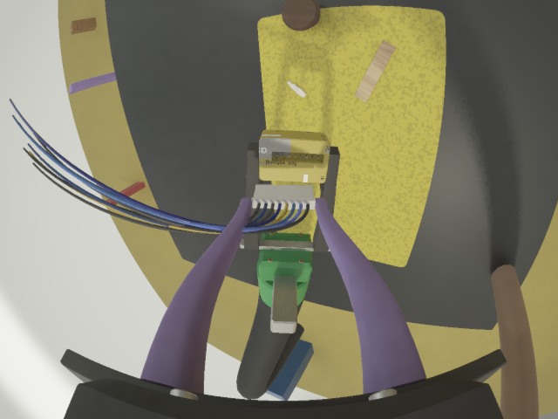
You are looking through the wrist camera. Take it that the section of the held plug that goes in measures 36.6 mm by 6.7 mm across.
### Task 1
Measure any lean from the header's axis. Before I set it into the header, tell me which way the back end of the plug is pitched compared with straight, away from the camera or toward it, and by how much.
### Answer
Away from the camera by 10°

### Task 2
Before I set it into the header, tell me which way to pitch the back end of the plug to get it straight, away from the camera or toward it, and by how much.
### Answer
Toward the camera by 10°

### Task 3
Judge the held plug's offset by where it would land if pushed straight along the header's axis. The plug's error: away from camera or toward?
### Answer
Away from the camera.

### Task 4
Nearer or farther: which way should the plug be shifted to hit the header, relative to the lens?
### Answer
Nearer

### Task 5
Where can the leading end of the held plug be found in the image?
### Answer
x=284, y=188

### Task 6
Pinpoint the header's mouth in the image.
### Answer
x=298, y=157

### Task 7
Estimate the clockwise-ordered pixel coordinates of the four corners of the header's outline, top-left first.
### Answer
x=271, y=151, x=324, y=154, x=323, y=163, x=271, y=161

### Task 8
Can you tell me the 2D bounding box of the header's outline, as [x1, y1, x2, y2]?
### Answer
[271, 151, 324, 163]

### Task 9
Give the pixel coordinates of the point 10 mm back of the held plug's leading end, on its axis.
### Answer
x=283, y=199

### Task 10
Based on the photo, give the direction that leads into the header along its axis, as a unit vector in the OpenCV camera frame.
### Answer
[0.01, -0.54, 0.84]

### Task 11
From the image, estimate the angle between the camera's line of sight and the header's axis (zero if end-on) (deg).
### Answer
22 degrees

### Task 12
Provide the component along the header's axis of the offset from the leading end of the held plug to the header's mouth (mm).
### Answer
21 mm

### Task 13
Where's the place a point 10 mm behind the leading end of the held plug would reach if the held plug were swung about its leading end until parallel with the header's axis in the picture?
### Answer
x=284, y=196

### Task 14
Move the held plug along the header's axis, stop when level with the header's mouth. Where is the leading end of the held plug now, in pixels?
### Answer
x=284, y=174
